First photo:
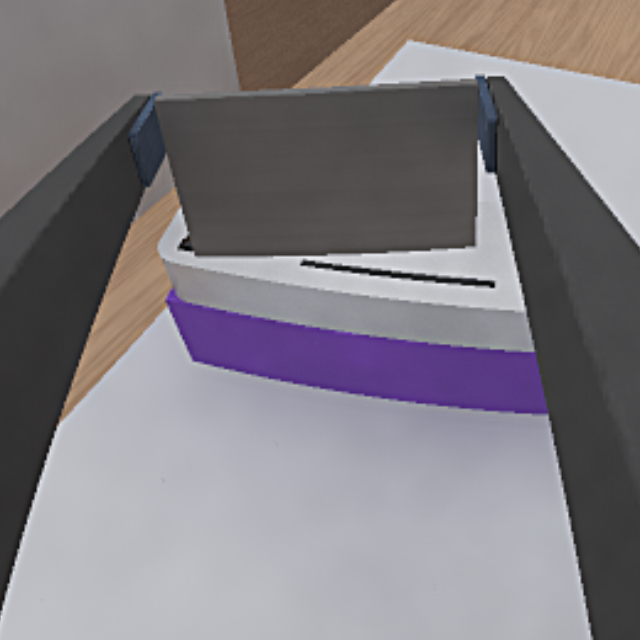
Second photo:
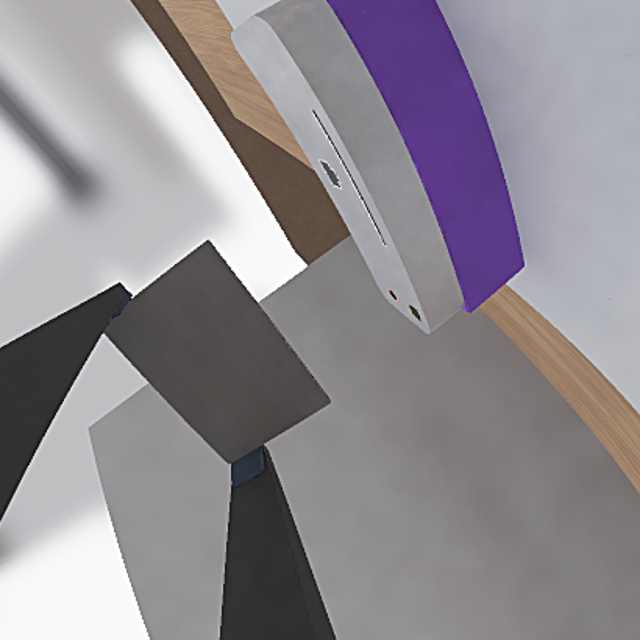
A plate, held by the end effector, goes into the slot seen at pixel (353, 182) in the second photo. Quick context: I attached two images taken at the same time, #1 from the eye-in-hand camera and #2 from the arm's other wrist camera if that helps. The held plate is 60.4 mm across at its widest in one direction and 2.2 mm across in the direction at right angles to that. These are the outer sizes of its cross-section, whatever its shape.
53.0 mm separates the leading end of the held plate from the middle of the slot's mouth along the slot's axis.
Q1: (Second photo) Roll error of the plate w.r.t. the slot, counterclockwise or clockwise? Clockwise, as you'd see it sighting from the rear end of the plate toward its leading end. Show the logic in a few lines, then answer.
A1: Across its leading end, its midline runs from [209, 240] to [330, 399]
Matched to the slot, that would run from [210, 247] to [324, 387]
So it's rolled about 12° counterclockwise
Final answer: Counterclockwise
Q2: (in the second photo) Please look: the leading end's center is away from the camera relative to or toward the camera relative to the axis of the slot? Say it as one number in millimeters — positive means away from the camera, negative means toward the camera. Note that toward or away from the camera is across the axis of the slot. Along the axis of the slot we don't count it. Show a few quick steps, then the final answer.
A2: The second photo: leading end at [276, 327], slot at [353, 182]
The first photo: leading end at [333, 252], slot at [396, 274]
Let g be the gap along the axis, d the offset away from the second photo's camera, and s the offset downward in the second photo
s ≈ 22.5 mm
In the second photo it looks 39.2 mm out along the axis: 0.95 g + 0.31 d - 0.02 s = 39.2
In the first photo it looks 5.4 mm out along the axis: 0.65 g + 0.73 d - 0.2 s = 5.4
Solving: g = 52.6 mm, d = -33.3 mm
Final answer: -33.3
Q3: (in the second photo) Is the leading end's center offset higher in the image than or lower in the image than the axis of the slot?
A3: Lower
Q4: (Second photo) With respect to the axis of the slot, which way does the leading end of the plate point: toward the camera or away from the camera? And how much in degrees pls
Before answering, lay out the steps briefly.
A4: If it were straight, the plate would be seen about 92° from end-on
It's seen about 97° from end-on
Its rear end leans 97 - 92 = 5° away from the camera, so its leading end points toward the camera
Final answer: Toward, 5°
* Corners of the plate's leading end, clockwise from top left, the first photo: [199, 250], [473, 241], [474, 247], [197, 257]
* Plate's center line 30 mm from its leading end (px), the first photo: [316, 133]
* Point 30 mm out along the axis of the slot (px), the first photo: [391, 204]
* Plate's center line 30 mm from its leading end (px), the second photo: [190, 384]
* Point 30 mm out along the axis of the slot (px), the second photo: [287, 228]
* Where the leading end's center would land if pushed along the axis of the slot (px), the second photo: [423, 218]
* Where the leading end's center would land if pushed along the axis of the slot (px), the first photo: [354, 381]
